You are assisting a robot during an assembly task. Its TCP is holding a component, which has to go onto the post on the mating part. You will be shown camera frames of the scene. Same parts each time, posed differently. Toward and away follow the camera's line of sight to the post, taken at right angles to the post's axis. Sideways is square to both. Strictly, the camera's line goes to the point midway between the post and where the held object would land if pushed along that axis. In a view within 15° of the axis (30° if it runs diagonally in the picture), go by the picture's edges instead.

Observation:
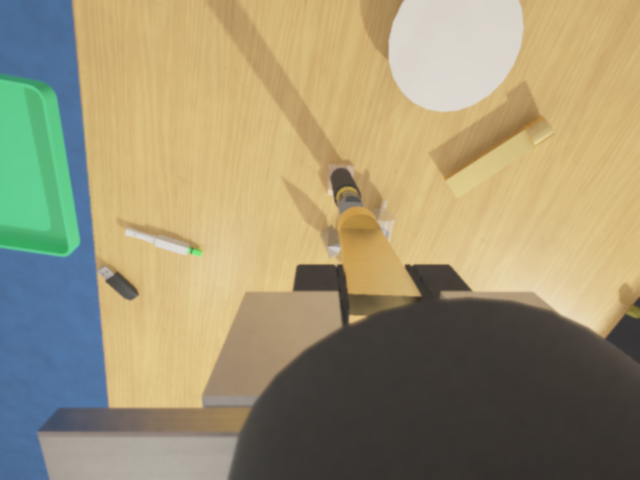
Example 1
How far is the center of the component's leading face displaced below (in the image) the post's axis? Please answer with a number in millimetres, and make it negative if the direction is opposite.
0.0
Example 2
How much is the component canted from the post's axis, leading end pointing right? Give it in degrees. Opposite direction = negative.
0
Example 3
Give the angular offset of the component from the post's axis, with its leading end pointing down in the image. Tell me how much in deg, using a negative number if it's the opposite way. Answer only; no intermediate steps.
0
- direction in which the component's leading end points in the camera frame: [0.00, -0.30, 0.95]

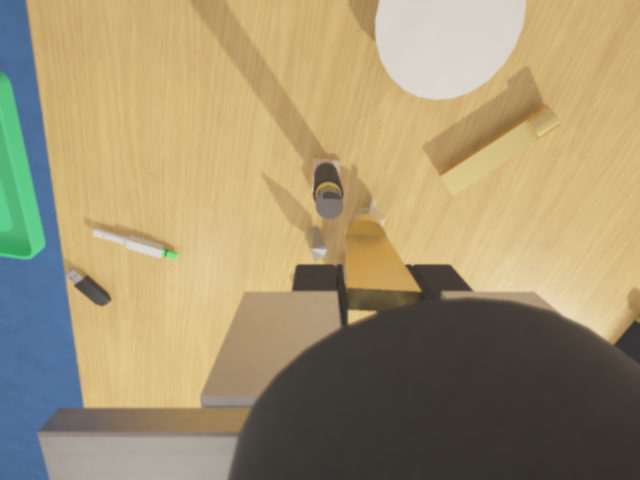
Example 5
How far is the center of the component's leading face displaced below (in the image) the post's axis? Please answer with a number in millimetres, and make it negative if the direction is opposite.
11.1
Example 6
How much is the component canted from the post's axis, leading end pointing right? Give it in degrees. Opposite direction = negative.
2
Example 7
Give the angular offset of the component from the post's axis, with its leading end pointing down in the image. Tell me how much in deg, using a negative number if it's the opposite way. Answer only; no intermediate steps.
4
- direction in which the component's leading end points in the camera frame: [0.04, -0.24, 0.97]

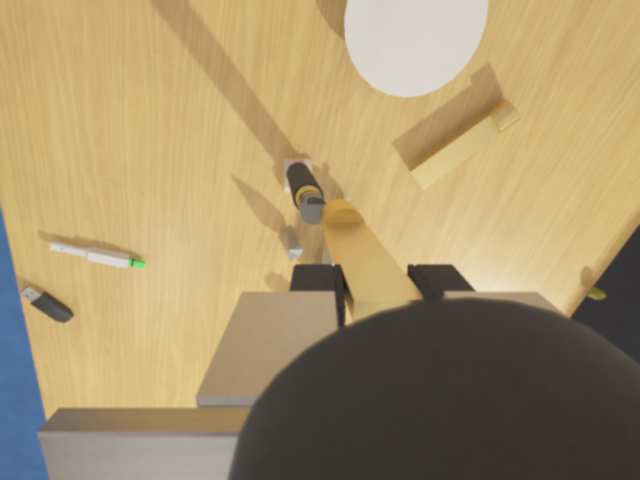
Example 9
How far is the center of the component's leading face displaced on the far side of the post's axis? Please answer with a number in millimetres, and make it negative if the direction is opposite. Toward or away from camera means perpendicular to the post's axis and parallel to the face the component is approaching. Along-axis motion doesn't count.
5.6
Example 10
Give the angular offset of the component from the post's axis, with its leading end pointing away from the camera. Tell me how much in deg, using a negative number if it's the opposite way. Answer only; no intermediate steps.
-2
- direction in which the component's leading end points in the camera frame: [-0.12, -0.36, 0.93]

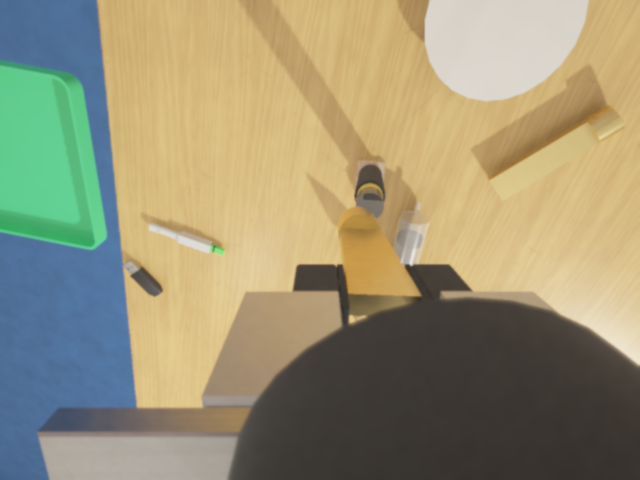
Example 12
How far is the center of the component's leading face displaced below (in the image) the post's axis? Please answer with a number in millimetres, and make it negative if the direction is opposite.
6.8
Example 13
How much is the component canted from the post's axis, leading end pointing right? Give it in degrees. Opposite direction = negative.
-7
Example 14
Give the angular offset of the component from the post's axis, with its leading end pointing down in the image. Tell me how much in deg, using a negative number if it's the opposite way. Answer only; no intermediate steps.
0
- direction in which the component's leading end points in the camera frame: [0.00, -0.30, 0.95]

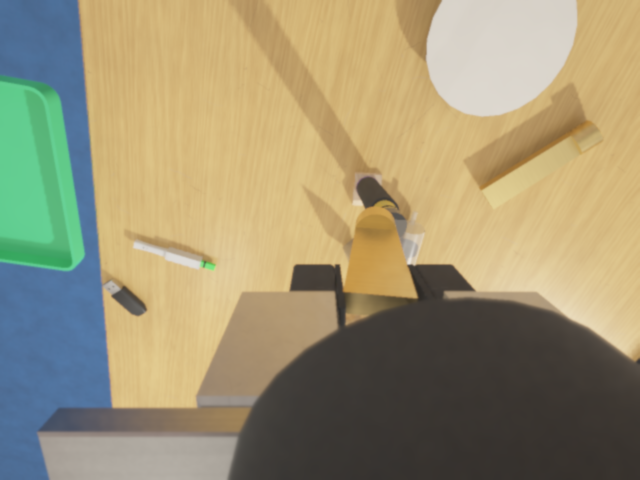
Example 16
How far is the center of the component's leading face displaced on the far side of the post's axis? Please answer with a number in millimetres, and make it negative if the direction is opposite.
-8.5
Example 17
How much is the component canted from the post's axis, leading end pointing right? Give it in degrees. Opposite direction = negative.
6
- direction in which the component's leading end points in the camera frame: [0.12, -0.30, 0.95]

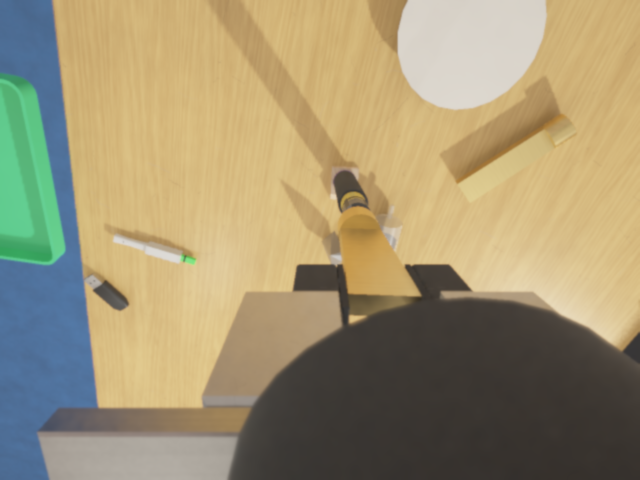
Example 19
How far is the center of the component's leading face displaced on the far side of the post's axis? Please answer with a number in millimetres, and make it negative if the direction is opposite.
0.6
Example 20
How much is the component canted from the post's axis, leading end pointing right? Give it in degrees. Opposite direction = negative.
0
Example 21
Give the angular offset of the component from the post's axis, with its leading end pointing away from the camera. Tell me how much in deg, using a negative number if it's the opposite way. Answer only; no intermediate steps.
0
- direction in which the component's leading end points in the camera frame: [0.00, -0.30, 0.95]

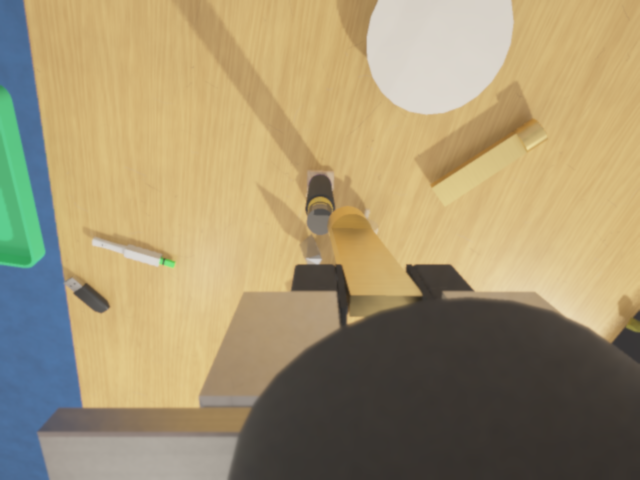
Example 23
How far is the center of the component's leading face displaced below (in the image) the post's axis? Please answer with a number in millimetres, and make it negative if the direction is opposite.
-2.2
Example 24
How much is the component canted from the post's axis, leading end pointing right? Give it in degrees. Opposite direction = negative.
-4
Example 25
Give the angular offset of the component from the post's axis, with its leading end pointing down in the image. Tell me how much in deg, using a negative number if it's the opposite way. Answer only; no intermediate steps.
0
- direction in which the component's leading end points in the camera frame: [-0.07, -0.30, 0.95]

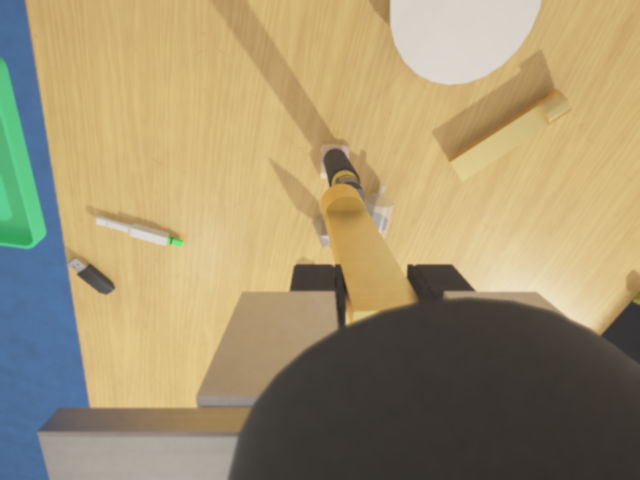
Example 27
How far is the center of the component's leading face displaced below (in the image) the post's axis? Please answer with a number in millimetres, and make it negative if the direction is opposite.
0.4
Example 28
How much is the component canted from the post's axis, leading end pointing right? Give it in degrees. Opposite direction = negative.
-5
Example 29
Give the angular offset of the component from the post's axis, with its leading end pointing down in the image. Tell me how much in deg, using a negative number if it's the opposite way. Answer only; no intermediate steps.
-8
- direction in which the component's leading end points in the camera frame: [-0.12, -0.47, 0.87]
